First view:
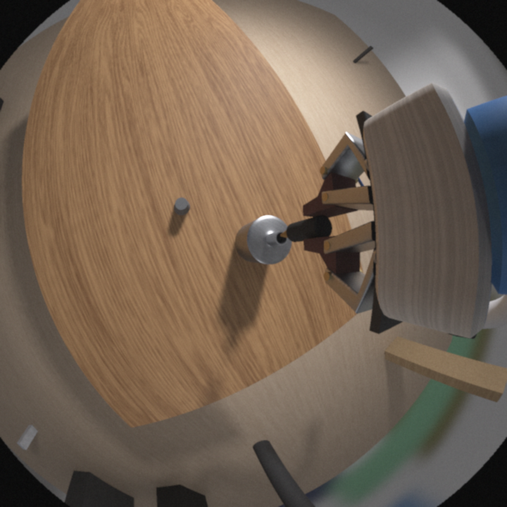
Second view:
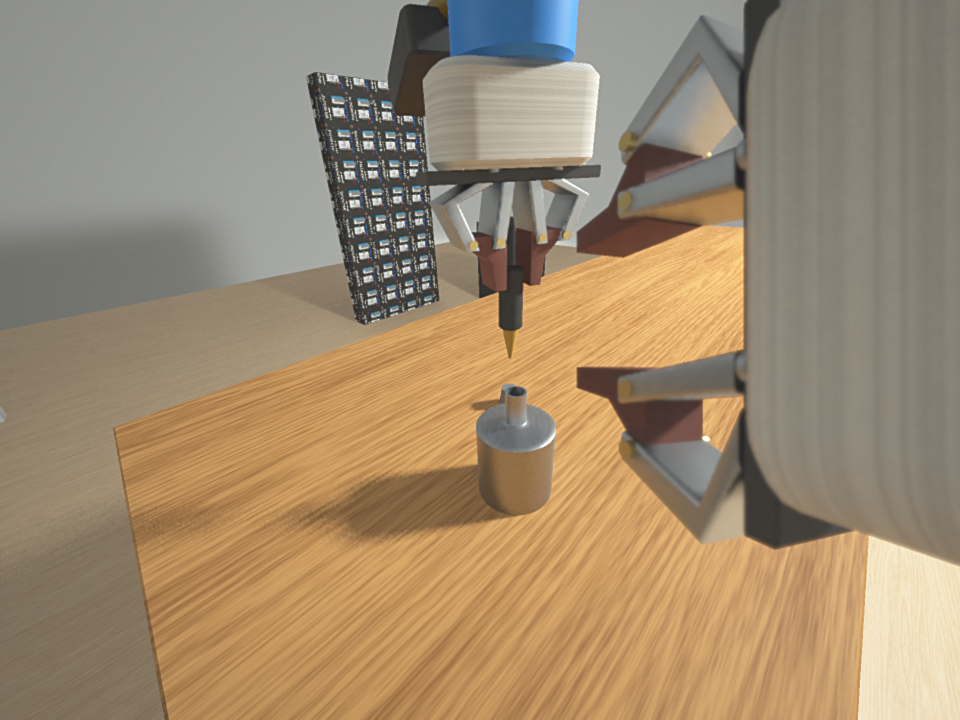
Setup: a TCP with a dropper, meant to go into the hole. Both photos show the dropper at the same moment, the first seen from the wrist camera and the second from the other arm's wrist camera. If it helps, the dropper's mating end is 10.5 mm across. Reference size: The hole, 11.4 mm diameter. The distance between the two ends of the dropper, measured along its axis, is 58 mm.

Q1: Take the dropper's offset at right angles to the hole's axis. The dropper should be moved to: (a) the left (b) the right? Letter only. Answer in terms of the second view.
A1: b
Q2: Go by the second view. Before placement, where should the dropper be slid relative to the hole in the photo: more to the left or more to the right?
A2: It should be slid more to the right.
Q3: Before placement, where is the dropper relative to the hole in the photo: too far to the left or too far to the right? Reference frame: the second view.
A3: It's too far to the left.
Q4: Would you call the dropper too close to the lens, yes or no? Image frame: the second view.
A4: No
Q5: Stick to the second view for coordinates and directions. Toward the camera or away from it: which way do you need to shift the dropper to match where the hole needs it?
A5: Toward
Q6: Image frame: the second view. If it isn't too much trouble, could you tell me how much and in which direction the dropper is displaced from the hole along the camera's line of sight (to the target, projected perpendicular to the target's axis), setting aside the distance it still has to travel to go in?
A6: 9 mm away from the camera
